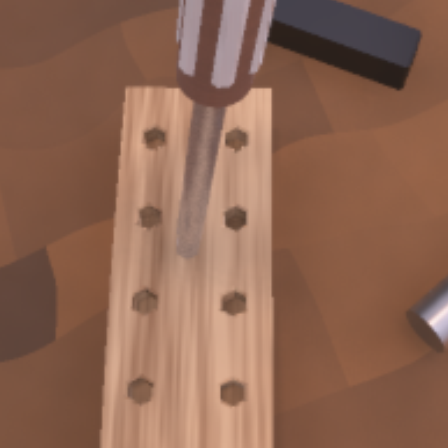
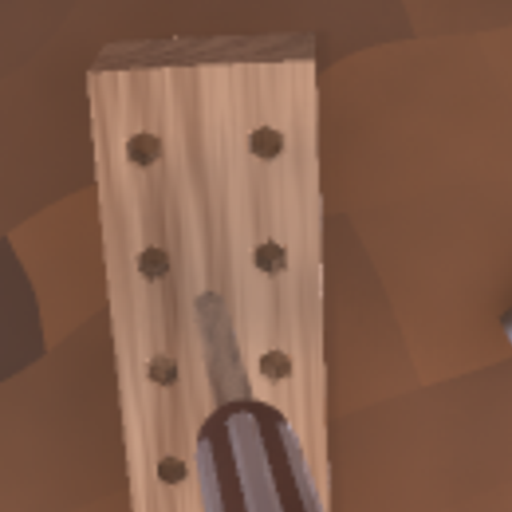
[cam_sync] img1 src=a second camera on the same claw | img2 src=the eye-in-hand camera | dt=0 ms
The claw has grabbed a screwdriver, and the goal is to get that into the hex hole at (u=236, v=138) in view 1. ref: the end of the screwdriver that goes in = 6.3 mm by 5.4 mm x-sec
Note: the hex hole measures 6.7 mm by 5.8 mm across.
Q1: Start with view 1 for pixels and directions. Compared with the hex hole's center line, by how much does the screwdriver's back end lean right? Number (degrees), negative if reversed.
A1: +9
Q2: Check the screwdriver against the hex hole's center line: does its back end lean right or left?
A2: right
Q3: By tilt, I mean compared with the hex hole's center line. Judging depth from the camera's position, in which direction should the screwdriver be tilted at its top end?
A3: Toward the camera's position
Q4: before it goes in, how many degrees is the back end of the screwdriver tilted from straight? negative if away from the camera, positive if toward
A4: -5°
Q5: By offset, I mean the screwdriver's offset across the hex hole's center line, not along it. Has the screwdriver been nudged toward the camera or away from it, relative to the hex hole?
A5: Toward it
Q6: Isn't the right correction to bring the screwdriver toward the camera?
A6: No
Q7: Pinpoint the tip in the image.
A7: (187, 248)
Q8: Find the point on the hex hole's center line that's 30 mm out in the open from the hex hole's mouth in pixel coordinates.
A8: (232, 82)
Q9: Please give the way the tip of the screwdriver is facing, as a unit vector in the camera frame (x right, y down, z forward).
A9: [-0.14, 0.65, 0.75]
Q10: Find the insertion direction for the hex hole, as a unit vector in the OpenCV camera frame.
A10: [0.00, 0.56, 0.83]
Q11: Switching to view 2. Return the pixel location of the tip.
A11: (209, 305)
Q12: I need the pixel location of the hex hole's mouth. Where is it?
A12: (264, 144)
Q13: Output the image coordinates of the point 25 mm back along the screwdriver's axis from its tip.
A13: (219, 344)
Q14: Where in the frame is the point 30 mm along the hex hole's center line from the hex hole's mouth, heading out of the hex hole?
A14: (258, 196)
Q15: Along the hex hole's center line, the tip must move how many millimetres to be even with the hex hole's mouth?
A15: 0.6 mm
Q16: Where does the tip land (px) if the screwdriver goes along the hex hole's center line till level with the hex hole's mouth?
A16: (209, 304)
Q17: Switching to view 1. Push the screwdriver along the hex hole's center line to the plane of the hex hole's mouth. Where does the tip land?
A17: (187, 249)
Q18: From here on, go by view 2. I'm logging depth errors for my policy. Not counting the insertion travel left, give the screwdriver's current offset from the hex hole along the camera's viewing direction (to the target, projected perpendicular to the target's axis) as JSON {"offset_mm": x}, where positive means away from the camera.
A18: {"offset_mm": 32.7}
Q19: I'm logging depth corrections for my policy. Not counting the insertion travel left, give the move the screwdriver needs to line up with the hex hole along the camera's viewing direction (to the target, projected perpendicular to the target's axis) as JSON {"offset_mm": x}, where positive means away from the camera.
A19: {"offset_mm": -32.7}
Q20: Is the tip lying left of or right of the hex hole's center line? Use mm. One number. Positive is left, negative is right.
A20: +5.6
